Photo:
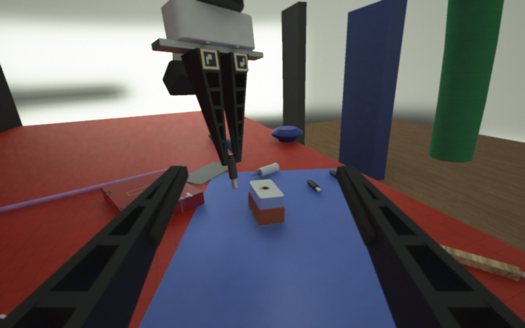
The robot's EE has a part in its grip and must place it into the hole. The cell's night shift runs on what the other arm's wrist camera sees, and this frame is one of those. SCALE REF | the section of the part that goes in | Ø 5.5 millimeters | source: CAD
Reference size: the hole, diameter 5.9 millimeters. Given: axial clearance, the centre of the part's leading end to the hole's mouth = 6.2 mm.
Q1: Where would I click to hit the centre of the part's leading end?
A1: (235,188)

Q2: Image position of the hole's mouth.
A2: (265,188)

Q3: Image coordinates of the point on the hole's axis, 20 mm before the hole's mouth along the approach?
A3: (266,171)

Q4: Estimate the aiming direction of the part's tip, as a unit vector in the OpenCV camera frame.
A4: [0.12, 0.98, 0.18]

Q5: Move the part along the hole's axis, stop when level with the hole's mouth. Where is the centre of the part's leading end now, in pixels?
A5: (235,193)

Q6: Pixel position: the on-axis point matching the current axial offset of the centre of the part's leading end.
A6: (265,182)

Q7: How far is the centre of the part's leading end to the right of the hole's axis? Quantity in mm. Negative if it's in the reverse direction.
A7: -32.3

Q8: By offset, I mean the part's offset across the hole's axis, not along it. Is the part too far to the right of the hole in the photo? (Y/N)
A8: N

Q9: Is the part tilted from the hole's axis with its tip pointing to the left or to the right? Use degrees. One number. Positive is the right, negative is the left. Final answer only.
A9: 8

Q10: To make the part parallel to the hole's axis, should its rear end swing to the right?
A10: yes

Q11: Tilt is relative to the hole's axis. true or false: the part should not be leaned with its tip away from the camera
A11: false

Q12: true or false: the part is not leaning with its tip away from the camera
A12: true

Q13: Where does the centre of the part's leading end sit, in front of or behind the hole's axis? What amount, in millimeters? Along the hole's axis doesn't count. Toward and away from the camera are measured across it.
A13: Hard to tell from this view: somewhere between 19.0 mm in front and 7.0 mm in front. A closer look or another angle would help.
